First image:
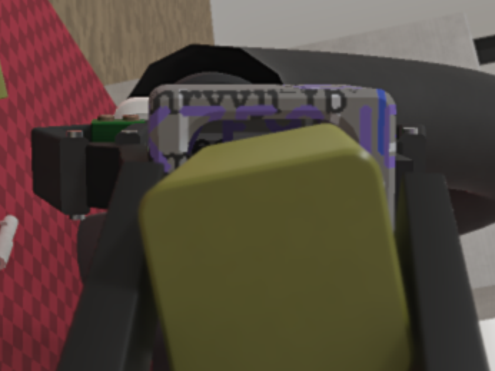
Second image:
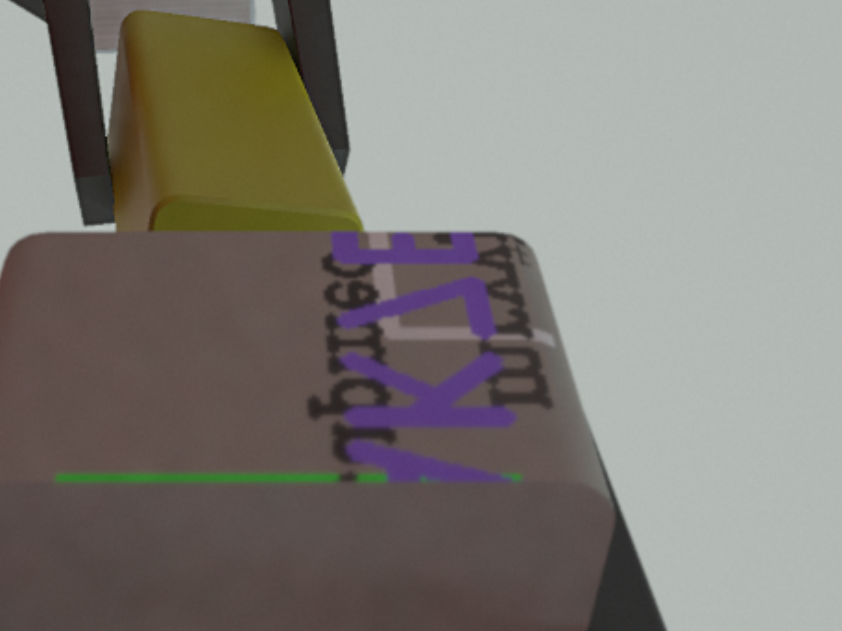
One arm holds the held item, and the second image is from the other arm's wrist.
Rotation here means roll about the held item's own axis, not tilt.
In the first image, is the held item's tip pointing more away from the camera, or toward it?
Away

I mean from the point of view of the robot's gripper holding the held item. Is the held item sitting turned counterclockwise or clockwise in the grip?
Counterclockwise

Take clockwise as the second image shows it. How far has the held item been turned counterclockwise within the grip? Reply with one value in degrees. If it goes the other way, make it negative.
-13
